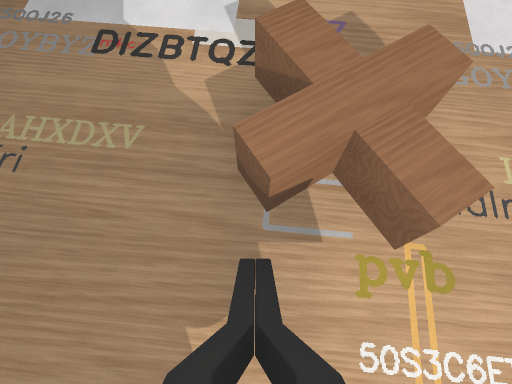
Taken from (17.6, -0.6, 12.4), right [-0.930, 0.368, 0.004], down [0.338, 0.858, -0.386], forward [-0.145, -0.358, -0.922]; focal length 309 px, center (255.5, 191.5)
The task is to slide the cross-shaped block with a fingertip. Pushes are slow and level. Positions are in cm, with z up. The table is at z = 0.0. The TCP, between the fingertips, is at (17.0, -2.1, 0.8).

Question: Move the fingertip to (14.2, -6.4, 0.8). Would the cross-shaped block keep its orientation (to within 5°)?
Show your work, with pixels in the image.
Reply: The push goes from (255, 274) to (278, 154).
In the image, it goes mostly up.
The center of mass is at (346, 119). Projected to the push's height, it's at (341, 131).
The push's line passes left of the center of mass.
Pushing up, left of the center of mass, turns it clockwise.
Answer: No
